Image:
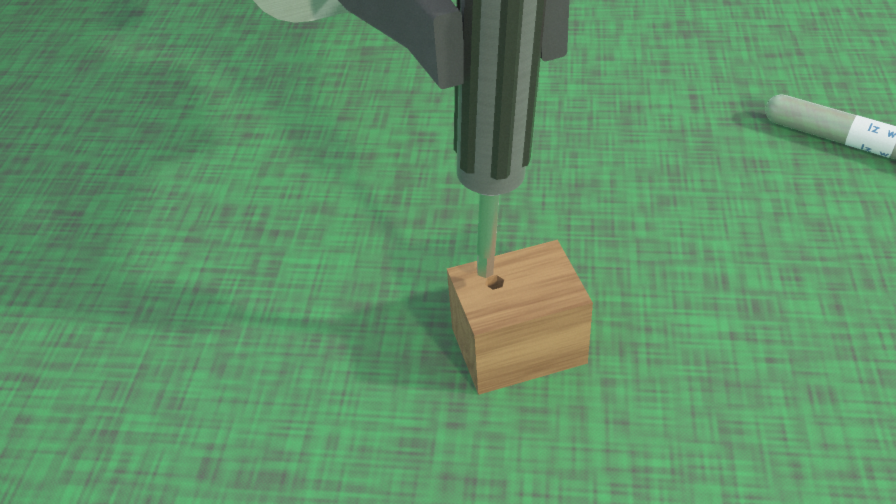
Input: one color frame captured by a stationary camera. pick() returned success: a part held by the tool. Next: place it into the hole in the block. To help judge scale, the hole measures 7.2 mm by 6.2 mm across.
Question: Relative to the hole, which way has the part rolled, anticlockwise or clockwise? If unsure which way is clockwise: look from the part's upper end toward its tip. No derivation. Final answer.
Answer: Anticlockwise
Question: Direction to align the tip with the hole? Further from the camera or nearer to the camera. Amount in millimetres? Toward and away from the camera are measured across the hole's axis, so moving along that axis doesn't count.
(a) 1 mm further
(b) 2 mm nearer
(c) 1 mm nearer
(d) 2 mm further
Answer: d
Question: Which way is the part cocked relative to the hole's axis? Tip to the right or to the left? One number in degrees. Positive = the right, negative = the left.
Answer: -4
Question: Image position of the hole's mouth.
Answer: [494, 282]
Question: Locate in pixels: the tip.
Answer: [484, 272]
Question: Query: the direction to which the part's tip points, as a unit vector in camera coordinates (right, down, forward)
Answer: [-0.01, 0.70, 0.71]
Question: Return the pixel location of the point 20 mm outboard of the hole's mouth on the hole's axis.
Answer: [493, 242]
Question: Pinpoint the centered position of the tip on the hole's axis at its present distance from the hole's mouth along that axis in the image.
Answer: [494, 268]
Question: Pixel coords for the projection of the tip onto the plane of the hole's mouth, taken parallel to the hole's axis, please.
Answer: [485, 286]
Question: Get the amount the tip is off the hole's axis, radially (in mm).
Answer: 4 mm
